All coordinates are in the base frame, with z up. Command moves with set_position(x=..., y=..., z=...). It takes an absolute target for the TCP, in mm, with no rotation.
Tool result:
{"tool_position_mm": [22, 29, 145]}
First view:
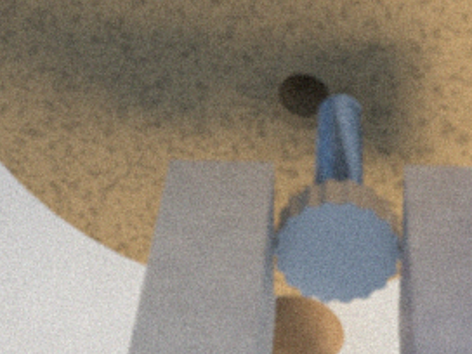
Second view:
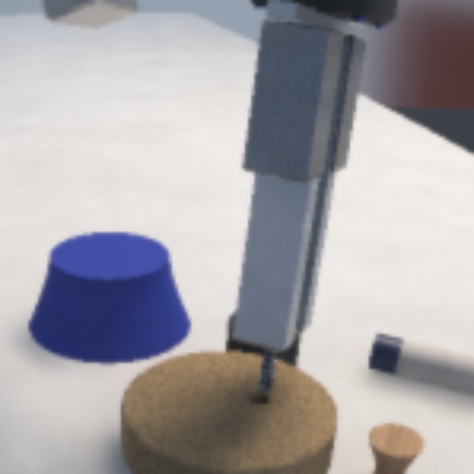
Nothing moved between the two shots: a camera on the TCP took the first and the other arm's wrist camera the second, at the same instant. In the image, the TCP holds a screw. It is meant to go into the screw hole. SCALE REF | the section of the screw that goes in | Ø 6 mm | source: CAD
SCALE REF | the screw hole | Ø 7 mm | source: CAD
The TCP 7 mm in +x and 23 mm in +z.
set_position(x=29, y=29, z=168)
